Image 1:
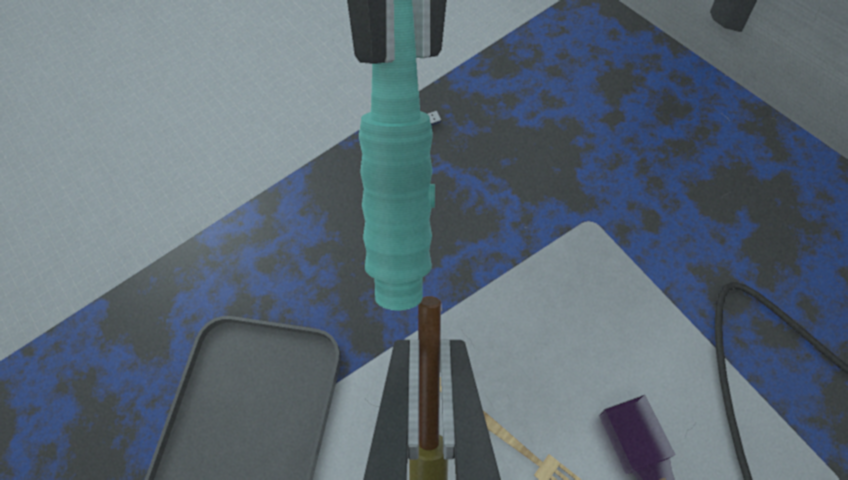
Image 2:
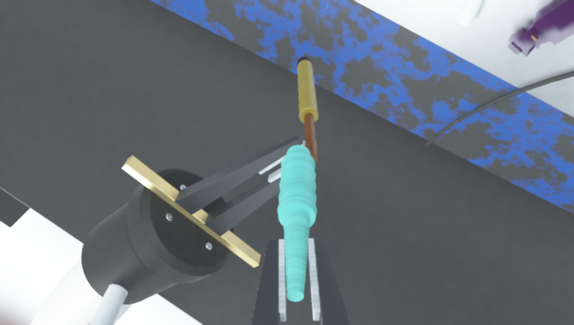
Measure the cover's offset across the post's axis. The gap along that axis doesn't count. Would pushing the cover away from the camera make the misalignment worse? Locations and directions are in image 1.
No
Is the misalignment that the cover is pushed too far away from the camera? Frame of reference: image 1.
No
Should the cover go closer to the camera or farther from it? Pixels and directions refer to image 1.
Farther
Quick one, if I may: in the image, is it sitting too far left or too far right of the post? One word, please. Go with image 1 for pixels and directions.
left
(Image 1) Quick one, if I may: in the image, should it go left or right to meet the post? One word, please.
right
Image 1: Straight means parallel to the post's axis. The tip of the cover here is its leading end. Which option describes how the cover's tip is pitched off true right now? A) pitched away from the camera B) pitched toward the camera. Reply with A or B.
A
